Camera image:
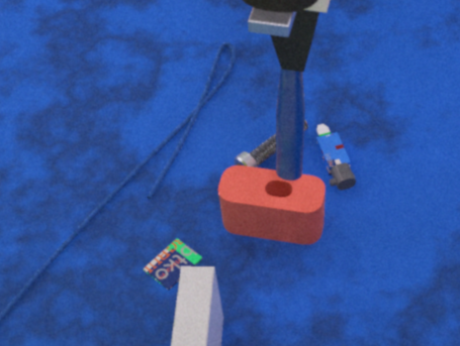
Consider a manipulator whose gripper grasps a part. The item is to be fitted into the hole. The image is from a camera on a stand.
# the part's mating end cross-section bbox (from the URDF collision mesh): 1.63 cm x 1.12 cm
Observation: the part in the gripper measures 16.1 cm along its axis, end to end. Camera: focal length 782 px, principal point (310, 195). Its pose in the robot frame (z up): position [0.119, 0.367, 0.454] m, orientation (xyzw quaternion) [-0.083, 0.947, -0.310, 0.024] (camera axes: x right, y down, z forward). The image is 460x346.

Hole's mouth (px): (278, 188)
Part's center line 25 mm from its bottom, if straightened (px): (288, 150)

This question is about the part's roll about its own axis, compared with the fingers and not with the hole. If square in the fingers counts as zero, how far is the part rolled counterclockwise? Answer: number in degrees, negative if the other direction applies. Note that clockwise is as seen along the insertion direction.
0

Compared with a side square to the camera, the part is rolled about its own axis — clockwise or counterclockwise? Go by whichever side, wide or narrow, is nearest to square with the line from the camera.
Clockwise

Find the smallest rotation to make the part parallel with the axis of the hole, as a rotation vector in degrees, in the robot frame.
[0, 2, 0]

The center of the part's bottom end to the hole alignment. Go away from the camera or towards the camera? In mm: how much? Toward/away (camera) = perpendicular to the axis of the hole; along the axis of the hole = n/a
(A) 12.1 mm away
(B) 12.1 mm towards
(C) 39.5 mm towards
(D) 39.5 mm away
A

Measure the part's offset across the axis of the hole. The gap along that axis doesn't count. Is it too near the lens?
Yes
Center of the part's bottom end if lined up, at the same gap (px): (277, 161)
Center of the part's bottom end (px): (289, 176)
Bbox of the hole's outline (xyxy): [264, 180, 292, 197]
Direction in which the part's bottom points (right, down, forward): [-0.03, 0.59, 0.81]

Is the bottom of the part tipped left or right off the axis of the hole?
Left

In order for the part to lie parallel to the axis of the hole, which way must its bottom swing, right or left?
Right

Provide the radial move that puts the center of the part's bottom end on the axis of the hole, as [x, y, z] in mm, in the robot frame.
[9.4, -10.3, 0.0]
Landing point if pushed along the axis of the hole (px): (289, 203)

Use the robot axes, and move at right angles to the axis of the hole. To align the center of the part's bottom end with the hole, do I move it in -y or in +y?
-y

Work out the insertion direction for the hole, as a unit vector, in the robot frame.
[0.00, 0.00, -1.00]
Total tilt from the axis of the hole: 2 degrees
